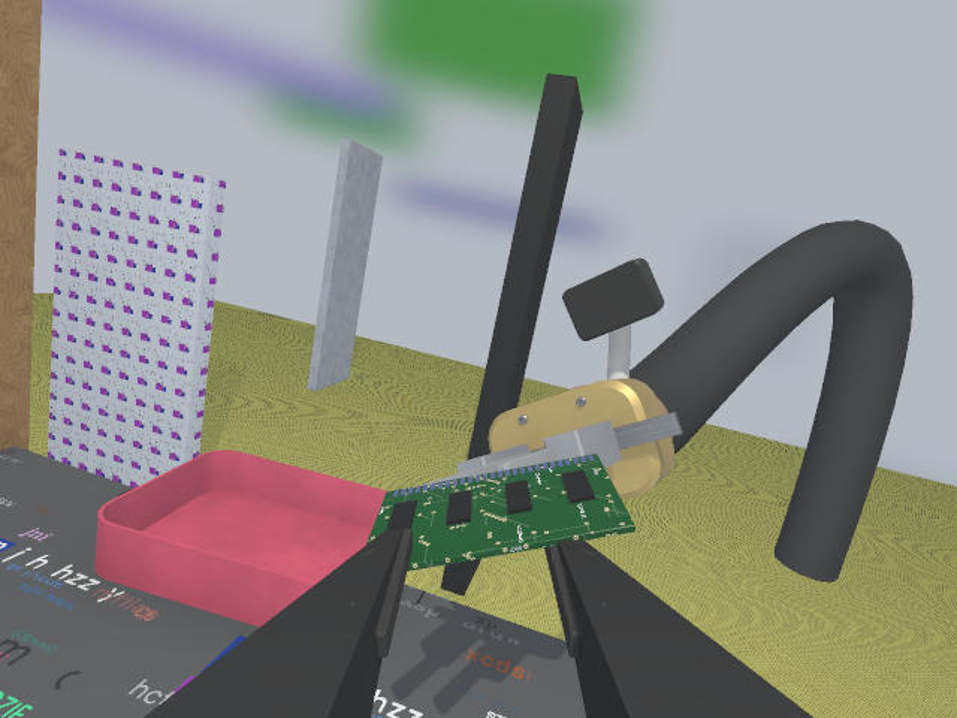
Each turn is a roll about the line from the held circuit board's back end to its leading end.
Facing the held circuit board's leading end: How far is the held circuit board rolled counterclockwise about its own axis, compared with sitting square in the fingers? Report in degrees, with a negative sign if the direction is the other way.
-11
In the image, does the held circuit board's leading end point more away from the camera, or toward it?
Away
